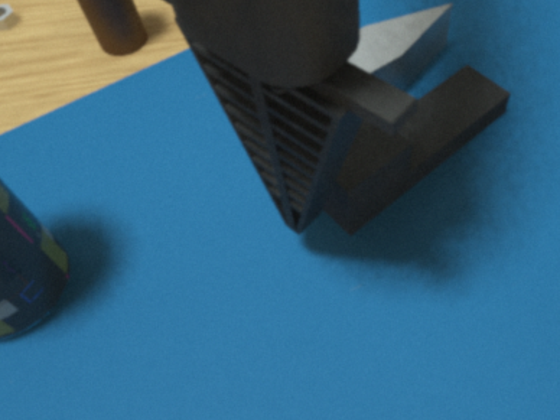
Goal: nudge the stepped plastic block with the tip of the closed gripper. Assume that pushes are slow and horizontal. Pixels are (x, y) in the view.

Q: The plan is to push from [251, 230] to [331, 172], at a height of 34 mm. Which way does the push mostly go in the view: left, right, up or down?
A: right

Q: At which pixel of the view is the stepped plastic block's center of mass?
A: [397, 148]

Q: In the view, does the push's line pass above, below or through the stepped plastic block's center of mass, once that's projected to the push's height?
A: Through it

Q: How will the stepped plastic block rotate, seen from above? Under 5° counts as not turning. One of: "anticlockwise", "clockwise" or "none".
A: none
